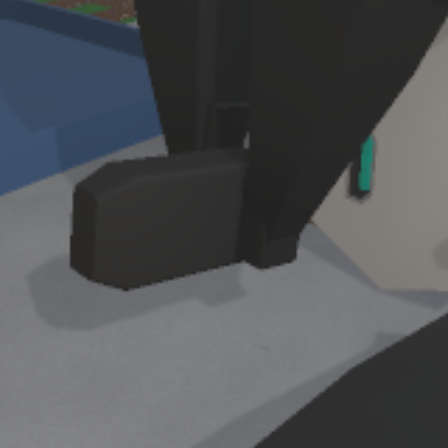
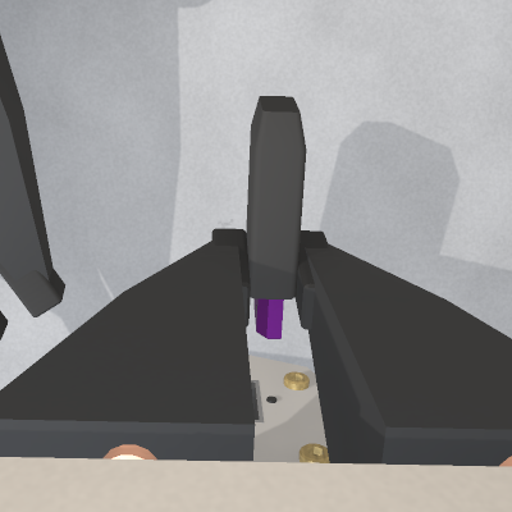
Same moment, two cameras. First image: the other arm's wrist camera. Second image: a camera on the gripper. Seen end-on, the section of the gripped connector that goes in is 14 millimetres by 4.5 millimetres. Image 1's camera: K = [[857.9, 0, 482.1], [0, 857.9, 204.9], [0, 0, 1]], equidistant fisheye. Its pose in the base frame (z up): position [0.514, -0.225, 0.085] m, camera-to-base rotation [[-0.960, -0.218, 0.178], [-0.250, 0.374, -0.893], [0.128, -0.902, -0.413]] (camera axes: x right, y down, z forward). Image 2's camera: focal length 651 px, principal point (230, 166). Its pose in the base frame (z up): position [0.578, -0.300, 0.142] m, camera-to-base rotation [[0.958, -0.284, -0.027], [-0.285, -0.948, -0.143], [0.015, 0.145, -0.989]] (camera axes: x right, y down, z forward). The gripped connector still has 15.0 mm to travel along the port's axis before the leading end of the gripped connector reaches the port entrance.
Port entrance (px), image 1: (361, 163)
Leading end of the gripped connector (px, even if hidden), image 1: (287, 195)
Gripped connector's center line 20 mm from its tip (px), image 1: (201, 211)
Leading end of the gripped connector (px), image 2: (266, 319)
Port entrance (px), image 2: (244, 399)
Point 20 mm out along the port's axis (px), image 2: (249, 299)
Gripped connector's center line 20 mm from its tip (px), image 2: (272, 223)
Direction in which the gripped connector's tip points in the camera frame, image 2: [-0.03, 0.95, 0.31]
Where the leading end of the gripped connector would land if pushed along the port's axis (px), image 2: (262, 391)
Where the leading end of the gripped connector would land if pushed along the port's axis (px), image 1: (344, 173)

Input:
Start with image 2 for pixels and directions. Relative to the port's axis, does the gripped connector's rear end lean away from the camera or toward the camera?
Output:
Toward

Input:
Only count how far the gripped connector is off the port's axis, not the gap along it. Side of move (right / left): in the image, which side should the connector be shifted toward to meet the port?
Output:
Left

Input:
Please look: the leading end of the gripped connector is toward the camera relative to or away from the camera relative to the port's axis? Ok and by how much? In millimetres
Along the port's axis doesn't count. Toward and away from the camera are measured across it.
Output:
3.6 mm away

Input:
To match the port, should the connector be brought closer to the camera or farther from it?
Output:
Closer

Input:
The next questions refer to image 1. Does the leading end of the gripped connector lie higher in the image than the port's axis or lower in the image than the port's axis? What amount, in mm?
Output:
0.7 mm lower

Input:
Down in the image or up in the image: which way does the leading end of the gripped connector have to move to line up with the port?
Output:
Up

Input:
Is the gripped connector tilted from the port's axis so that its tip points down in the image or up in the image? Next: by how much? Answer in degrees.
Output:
7.7° down

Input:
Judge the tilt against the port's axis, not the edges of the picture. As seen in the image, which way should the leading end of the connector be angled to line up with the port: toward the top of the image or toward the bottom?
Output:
top
